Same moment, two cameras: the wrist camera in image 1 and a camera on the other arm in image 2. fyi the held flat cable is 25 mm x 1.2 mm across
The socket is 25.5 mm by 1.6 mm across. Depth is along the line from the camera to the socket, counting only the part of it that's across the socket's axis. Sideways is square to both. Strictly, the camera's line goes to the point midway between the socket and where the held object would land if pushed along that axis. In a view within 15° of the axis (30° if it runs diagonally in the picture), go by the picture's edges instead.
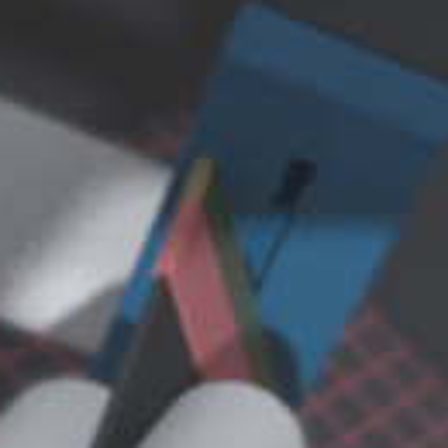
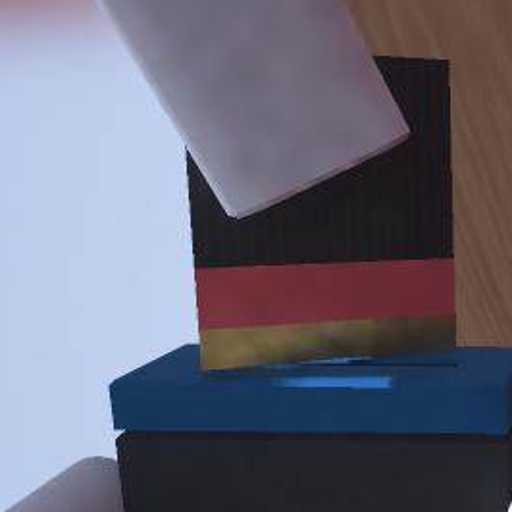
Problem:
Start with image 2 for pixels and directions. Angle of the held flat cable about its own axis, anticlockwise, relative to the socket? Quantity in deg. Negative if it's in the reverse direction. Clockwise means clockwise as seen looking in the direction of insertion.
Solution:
26.8
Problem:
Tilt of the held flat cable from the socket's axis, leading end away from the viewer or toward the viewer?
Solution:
Toward
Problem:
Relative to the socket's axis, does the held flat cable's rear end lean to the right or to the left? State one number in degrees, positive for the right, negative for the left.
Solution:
1.1
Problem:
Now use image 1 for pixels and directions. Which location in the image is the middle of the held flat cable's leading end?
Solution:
(244, 293)
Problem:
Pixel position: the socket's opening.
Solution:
(246, 285)
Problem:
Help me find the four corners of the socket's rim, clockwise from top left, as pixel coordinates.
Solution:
(292, 159), (317, 169), (205, 395), (184, 388)
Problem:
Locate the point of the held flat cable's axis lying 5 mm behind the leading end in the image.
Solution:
(225, 349)
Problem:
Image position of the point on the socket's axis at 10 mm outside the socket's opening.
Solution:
(201, 400)
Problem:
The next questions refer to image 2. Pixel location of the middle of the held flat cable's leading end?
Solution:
(335, 357)
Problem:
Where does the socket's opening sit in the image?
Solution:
(333, 362)
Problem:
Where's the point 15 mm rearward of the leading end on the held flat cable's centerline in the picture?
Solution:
(329, 213)
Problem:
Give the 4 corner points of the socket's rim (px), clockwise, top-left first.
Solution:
(207, 363), (214, 359), (458, 361), (454, 365)
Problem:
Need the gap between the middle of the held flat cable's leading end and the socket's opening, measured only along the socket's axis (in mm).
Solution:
0.5 mm
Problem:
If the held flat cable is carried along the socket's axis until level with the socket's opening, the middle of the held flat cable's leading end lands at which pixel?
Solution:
(336, 362)
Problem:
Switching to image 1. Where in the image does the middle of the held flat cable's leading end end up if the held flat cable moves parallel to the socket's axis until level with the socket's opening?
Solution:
(246, 288)
